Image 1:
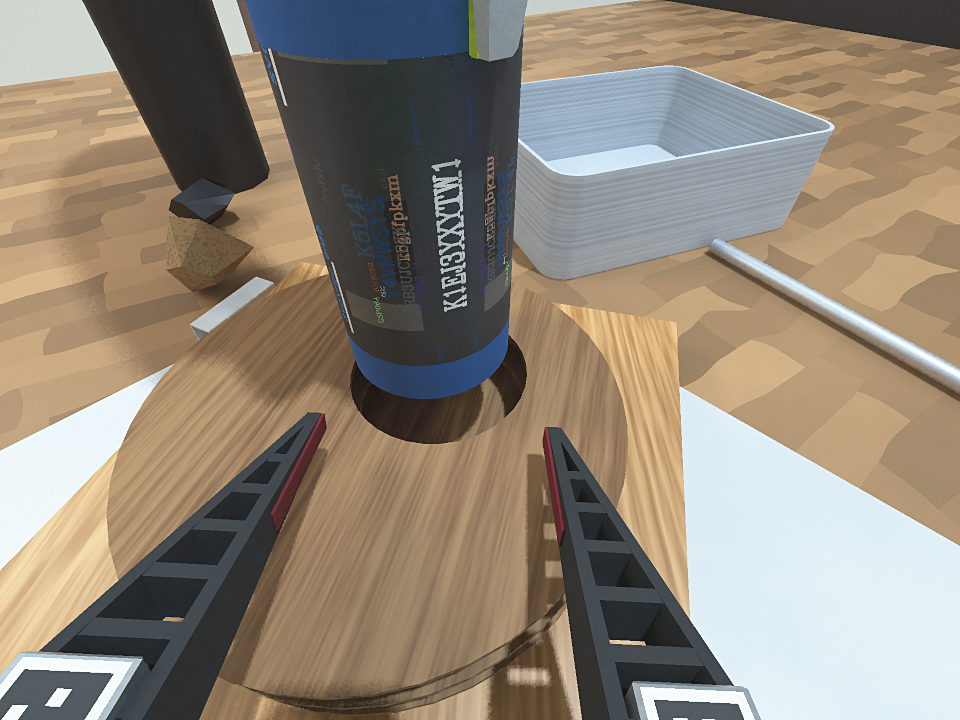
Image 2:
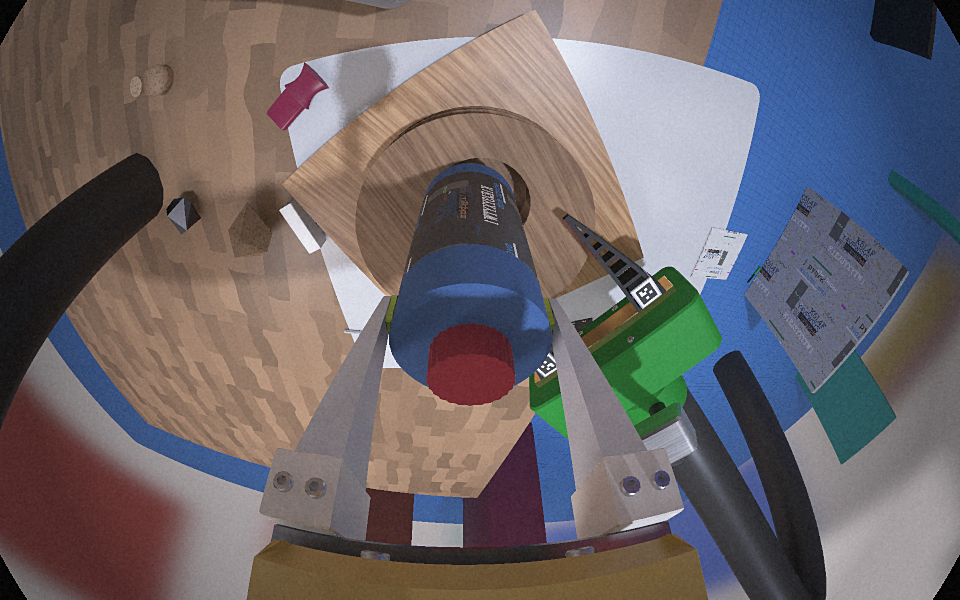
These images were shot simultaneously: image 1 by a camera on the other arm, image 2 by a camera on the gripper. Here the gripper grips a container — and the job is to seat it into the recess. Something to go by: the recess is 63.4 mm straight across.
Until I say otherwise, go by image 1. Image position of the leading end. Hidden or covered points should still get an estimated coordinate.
(432, 343)
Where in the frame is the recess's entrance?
(439, 369)
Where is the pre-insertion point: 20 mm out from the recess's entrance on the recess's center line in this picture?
(434, 328)
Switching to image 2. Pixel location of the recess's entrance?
(480, 205)
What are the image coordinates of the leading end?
(469, 204)
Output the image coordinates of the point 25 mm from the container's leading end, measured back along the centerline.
(469, 223)
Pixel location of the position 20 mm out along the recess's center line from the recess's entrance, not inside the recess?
(481, 219)
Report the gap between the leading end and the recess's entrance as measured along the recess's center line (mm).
5.9
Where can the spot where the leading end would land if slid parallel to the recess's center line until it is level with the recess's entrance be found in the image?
(469, 201)
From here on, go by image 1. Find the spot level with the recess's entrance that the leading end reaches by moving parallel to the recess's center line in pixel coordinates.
(433, 354)
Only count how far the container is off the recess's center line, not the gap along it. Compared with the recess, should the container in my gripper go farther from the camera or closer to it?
It should go closer to the camera.
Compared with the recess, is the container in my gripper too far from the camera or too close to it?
It's too far from the camera.
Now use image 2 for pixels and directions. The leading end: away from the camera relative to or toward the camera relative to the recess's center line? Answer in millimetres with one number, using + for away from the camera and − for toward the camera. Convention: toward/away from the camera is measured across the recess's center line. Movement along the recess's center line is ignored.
-3.5
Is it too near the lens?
Yes
